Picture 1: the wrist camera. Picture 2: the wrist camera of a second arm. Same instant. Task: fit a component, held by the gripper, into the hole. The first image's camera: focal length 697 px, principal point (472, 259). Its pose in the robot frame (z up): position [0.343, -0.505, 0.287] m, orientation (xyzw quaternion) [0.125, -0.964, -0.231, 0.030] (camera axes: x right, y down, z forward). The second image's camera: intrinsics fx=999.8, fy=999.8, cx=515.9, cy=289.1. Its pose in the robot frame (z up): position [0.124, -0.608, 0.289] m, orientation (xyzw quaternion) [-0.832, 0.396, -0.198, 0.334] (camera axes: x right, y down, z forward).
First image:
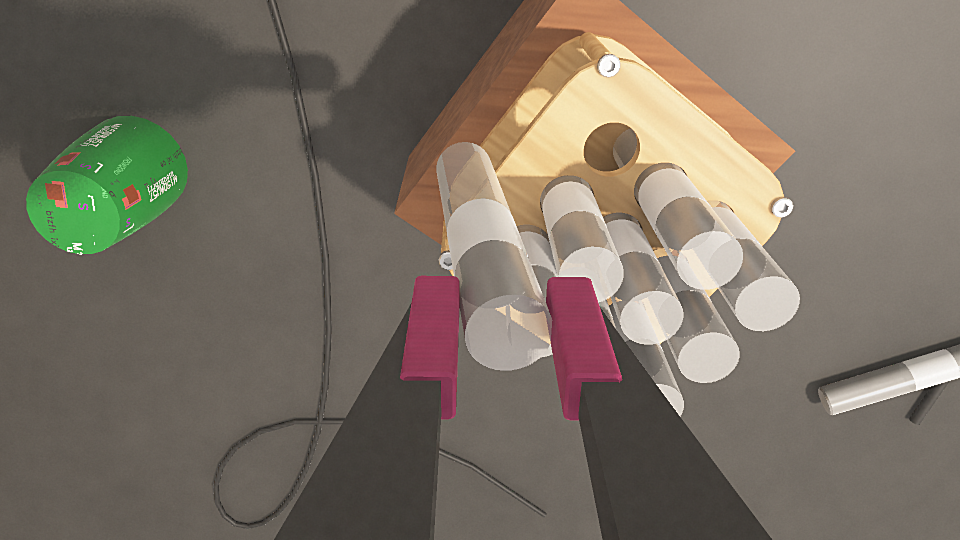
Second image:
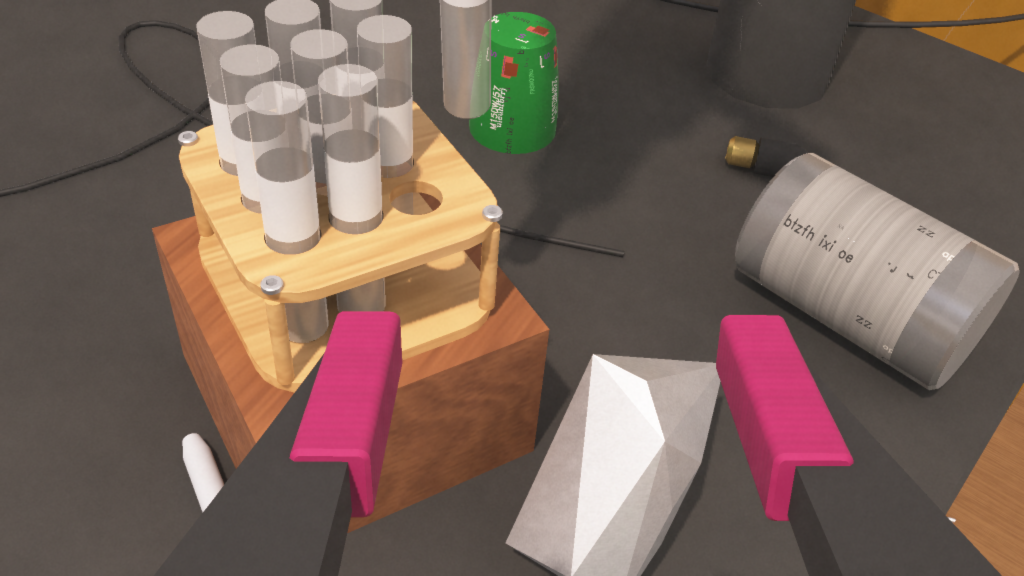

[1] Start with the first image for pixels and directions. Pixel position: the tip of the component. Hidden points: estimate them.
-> (463, 167)
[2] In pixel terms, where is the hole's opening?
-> (611, 150)
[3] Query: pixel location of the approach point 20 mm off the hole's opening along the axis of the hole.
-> (626, 175)
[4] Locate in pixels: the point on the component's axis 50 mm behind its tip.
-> (486, 249)
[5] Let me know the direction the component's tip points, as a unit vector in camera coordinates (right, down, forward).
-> [-0.10, -0.45, 0.89]
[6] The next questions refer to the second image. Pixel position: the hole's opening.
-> (416, 197)
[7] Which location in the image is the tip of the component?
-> (467, 105)
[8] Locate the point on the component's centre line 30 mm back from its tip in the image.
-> (465, 23)
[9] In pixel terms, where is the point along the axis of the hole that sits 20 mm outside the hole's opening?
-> (415, 141)
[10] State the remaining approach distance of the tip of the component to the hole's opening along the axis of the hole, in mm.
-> 6.8 mm
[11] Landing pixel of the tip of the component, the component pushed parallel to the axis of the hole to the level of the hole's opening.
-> (466, 123)
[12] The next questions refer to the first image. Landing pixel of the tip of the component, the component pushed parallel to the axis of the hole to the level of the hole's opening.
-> (463, 159)
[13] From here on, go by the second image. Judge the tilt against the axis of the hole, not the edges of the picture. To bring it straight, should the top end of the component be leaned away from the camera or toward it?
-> Lean it 5 degrees away from the camera.
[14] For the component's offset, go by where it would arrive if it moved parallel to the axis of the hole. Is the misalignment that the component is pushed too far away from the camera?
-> Yes
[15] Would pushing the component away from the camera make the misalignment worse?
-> Yes
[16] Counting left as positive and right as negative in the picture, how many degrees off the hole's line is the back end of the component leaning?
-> 3°
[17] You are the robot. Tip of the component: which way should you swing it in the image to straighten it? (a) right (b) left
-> b
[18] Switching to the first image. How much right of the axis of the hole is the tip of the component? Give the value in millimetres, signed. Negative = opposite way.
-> -39.5
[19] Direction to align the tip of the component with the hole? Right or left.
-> right
